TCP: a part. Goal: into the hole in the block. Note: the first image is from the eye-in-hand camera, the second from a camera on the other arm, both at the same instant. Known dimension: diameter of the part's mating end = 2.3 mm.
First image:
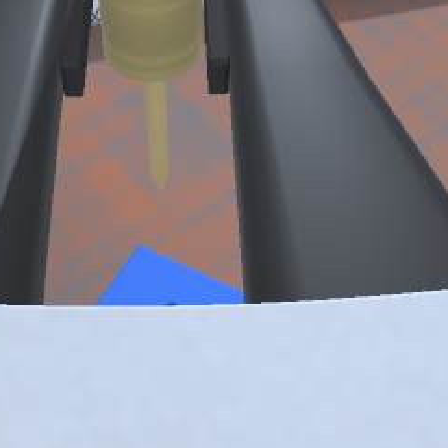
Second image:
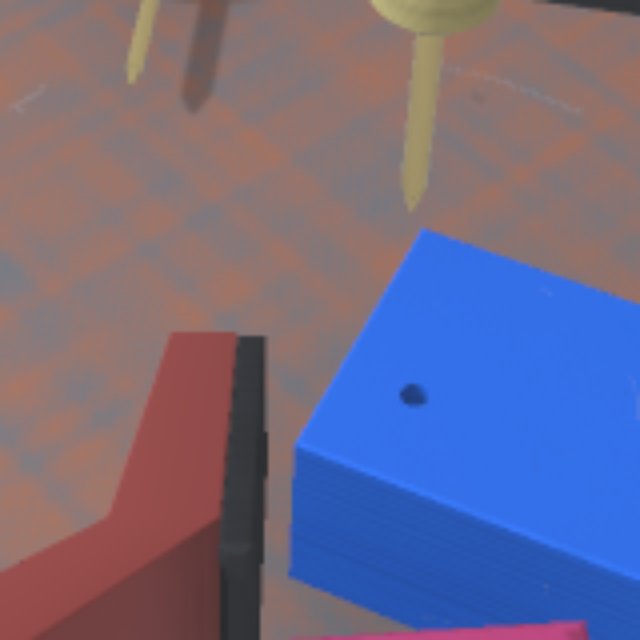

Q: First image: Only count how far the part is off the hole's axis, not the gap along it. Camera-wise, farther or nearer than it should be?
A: Farther

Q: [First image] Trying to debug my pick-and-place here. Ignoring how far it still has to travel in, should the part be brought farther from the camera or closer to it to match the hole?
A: Closer

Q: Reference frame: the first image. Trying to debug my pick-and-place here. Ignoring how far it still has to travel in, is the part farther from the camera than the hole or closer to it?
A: Farther
